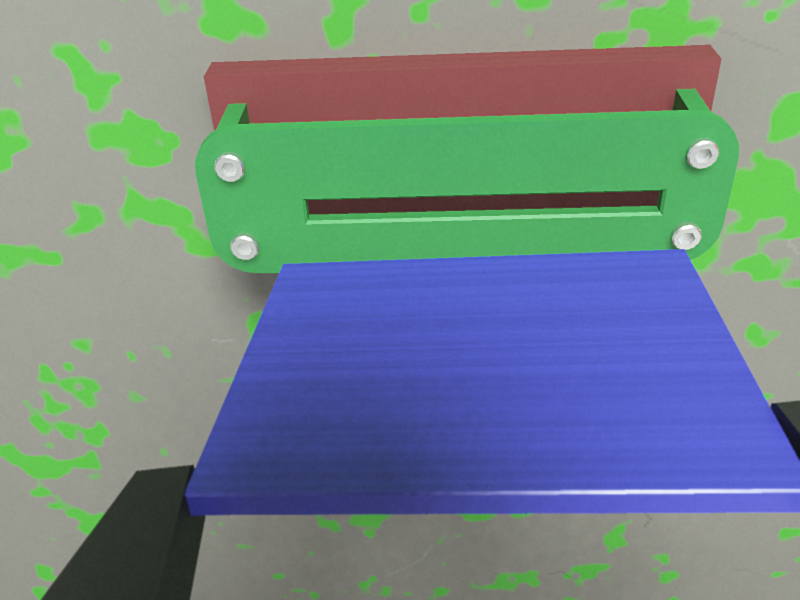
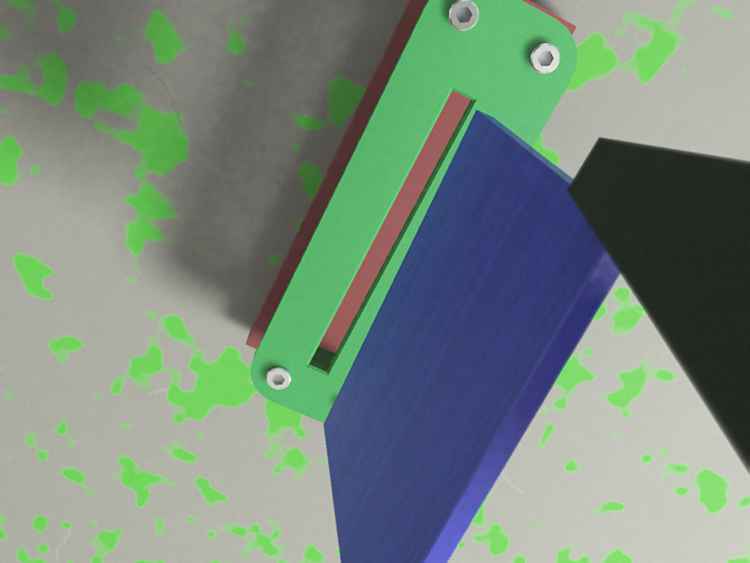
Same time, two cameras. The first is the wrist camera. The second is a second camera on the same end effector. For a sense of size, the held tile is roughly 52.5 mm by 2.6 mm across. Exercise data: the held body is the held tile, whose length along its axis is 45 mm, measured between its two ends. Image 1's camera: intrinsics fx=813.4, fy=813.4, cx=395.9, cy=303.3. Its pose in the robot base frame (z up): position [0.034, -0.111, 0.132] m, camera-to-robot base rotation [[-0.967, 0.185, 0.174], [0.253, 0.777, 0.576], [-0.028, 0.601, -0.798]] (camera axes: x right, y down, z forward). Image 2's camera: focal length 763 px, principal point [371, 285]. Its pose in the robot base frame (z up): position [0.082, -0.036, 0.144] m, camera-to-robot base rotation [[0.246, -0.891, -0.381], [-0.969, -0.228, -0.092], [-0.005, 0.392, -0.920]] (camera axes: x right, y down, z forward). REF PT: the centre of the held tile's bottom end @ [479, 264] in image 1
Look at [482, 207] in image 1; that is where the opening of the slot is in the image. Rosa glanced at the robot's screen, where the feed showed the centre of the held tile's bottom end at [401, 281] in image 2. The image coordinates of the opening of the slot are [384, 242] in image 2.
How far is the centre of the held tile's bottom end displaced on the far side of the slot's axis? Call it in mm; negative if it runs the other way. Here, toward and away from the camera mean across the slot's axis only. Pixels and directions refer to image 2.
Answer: 0
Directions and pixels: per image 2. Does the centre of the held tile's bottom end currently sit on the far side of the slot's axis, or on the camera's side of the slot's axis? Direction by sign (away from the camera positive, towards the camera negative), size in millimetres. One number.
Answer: 0
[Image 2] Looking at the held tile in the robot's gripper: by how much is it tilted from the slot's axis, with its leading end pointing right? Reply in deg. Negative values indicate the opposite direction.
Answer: -8
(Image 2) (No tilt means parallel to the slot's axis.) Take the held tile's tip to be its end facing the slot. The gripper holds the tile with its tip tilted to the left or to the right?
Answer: The tip is tilted to the left.
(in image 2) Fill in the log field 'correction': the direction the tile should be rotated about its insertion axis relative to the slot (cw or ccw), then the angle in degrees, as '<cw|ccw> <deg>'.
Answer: cw 2
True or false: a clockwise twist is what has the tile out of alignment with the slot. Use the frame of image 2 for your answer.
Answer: False
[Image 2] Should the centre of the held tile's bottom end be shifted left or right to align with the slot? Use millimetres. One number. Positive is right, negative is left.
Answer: -2
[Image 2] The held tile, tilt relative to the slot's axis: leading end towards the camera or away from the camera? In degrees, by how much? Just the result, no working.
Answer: towards, 2 degrees
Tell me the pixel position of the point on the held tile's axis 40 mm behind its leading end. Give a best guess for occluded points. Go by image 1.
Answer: [486, 465]
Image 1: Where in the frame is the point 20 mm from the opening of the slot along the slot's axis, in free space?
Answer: [490, 284]
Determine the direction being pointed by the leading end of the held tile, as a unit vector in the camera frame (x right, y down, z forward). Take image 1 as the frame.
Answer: [0.07, -0.49, 0.87]
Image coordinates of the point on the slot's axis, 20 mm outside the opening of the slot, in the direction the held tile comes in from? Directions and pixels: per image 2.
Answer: [386, 290]
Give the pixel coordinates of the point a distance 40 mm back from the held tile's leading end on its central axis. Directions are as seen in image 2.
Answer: [469, 448]
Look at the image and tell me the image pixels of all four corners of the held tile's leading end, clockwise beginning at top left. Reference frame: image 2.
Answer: [475, 109], [492, 116], [338, 427], [323, 423]
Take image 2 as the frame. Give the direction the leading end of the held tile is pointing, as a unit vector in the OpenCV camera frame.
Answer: [-0.13, -0.41, 0.90]
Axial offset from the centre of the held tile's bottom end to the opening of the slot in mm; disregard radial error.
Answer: 18 mm
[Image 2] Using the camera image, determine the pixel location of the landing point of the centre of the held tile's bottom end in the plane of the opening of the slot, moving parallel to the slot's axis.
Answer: [398, 239]
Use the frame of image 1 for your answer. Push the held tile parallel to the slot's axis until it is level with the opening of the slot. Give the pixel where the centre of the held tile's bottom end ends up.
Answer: [472, 197]
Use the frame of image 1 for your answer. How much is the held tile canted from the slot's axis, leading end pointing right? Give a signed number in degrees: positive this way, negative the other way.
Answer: 1
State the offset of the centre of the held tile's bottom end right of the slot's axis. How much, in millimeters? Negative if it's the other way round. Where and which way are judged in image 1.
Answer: -1
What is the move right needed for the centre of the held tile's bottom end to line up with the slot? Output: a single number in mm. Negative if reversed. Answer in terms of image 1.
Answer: 1
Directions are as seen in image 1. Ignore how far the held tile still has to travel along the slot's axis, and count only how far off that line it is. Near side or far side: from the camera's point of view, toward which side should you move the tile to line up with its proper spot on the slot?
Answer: Far side
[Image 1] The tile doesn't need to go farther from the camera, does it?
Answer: Yes, it does.
